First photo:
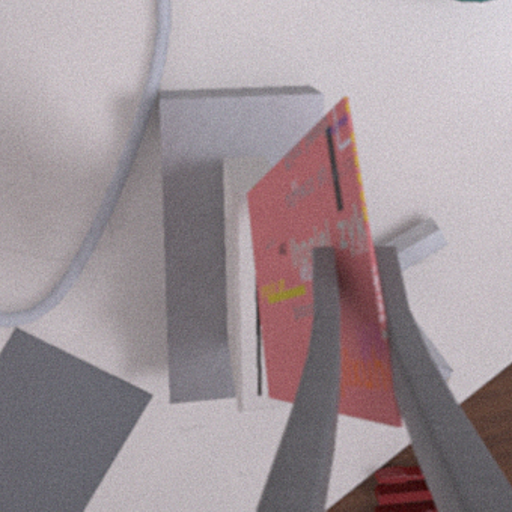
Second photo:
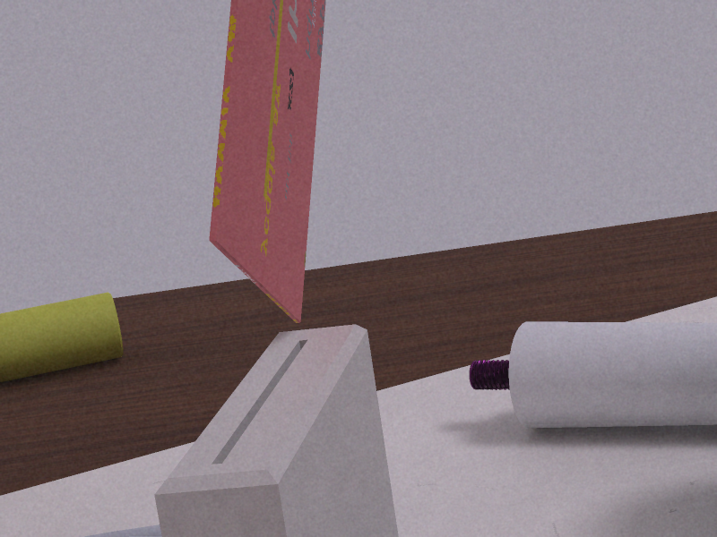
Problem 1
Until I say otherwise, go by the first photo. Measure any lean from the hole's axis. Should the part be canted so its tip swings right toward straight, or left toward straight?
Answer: Right

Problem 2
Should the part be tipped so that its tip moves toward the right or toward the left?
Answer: Its tip should move toward the right.

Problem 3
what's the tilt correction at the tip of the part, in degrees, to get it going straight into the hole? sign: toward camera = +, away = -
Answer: +24°

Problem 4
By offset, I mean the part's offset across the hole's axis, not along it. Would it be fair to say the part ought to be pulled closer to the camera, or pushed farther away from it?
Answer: pushed

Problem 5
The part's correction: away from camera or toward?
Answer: Away from the camera.

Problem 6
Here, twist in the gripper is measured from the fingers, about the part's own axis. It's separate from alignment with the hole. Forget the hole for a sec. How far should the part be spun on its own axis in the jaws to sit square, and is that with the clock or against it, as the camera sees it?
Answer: 7 degrees with the clock

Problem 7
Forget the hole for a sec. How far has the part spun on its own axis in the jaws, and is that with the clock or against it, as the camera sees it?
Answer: 7 degrees against the clock
